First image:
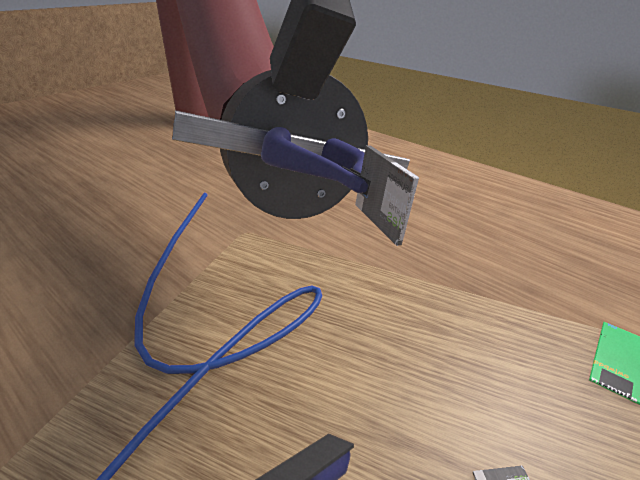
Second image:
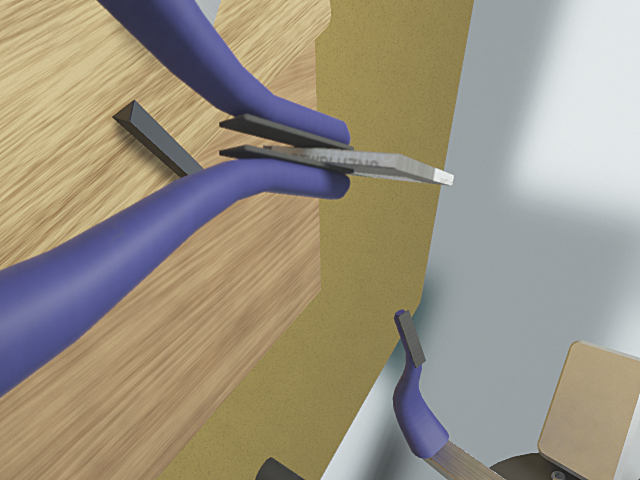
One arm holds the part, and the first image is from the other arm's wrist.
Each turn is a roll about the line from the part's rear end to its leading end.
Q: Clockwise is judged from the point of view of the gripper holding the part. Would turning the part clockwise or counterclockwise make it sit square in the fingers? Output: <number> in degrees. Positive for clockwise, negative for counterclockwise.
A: -10
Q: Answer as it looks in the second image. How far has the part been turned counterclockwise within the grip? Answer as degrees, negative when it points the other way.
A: -10
